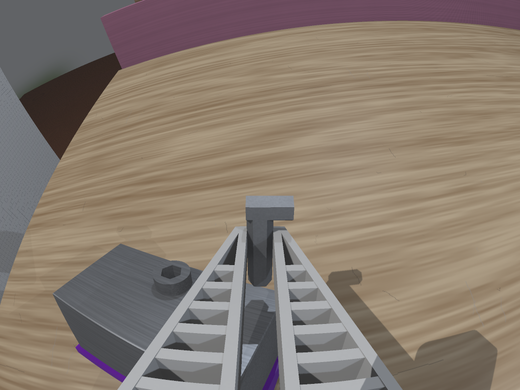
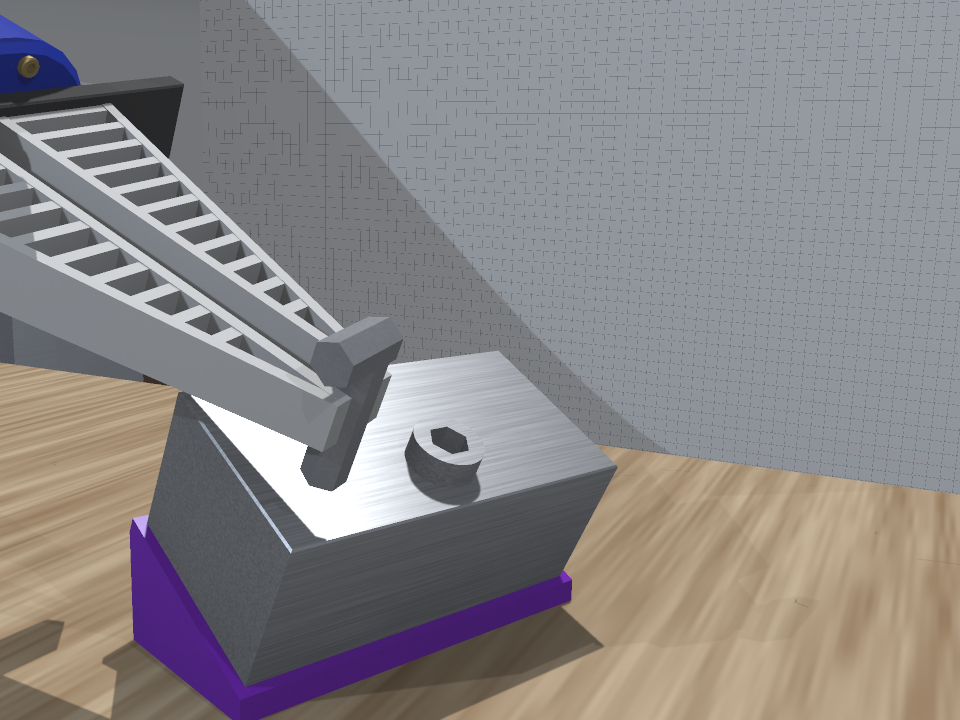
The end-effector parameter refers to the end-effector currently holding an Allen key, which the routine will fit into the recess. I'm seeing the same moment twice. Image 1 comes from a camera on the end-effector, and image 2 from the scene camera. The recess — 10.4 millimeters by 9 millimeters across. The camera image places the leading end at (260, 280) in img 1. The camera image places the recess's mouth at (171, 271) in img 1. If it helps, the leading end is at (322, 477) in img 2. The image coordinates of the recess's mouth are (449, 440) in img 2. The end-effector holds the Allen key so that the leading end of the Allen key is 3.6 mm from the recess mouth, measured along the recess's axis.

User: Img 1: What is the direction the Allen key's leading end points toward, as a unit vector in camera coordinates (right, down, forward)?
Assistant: [0.00, 0.92, 0.40]
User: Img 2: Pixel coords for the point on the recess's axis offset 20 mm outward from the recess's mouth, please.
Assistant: (478, 371)
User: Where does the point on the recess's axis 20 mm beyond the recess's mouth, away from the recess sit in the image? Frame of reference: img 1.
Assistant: (163, 233)
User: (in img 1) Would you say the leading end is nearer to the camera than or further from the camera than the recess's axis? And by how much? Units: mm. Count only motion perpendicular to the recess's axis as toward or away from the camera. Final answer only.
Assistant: Nearer, 16.6 mm
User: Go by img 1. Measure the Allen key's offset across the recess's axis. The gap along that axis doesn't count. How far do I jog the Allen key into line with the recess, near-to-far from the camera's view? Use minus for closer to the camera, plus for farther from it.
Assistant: +16.6 mm
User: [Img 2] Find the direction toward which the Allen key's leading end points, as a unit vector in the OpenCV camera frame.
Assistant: [-0.33, 0.81, 0.49]
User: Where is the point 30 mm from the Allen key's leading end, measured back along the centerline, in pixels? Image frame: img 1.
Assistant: (260, 215)
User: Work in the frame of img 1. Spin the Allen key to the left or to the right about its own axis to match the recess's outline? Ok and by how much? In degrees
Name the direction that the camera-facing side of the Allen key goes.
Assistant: Left, 21°
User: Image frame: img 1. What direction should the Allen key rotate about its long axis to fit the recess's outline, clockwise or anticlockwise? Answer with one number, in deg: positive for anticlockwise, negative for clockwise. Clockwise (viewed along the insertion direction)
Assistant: -21
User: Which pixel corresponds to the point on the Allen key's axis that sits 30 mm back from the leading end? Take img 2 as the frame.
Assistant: (363, 357)
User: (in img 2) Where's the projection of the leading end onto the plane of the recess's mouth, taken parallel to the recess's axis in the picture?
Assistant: (317, 490)
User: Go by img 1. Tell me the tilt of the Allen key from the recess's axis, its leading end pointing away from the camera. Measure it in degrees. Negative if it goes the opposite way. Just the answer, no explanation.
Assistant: 0
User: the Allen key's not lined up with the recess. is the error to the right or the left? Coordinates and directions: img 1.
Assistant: to the right
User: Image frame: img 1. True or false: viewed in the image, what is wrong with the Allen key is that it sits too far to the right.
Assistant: True
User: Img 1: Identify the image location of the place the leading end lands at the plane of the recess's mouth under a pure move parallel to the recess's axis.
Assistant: (260, 287)
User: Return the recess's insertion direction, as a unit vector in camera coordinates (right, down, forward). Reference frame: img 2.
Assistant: [-0.33, 0.81, 0.49]
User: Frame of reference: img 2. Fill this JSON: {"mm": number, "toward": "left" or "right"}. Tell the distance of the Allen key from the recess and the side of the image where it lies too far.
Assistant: {"mm": 22.8, "toward": "left"}
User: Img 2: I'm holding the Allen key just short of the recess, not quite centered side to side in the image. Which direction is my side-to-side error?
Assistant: Leftward.
